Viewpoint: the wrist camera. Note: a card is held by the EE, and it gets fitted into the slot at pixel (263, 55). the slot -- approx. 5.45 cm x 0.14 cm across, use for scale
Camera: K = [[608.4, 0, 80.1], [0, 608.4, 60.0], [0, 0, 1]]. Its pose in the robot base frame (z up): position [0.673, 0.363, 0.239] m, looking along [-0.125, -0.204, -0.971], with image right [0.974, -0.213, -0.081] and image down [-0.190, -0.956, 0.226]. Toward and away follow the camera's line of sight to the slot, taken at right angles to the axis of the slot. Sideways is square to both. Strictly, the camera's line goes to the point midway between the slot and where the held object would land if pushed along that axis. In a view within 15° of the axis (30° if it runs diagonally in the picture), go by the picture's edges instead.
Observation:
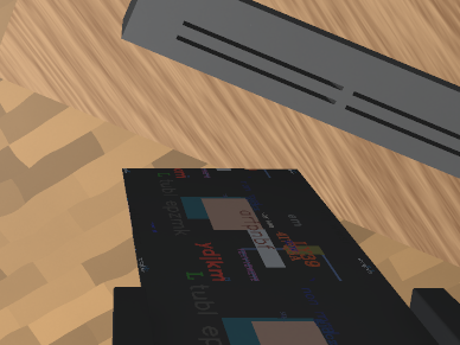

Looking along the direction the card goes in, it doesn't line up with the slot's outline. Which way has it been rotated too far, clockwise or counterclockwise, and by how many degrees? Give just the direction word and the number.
counterclockwise 22
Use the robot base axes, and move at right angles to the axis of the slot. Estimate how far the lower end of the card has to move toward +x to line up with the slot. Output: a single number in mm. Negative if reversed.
+23
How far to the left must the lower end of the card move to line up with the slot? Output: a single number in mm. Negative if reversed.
-31
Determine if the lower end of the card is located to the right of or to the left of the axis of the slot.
left
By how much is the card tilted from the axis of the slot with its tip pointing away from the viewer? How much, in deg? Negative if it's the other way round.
-4
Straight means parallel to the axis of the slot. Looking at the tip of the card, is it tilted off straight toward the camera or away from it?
Toward
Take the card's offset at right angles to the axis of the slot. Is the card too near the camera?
No
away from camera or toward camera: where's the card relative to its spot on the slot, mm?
away from camera, 21 mm
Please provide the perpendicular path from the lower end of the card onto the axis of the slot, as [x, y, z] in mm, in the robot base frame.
[23.4, 29.2, 0.0]
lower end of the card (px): (209, 169)
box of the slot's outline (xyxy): [184, 21, 341, 89]
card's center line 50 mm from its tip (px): (254, 263)
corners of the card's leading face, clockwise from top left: (126, 167), (292, 168), (292, 171), (126, 170)
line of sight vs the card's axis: 28 degrees
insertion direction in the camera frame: [0.08, -0.23, 0.97]
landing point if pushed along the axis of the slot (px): (204, 154)
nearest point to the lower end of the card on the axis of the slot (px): (272, 65)
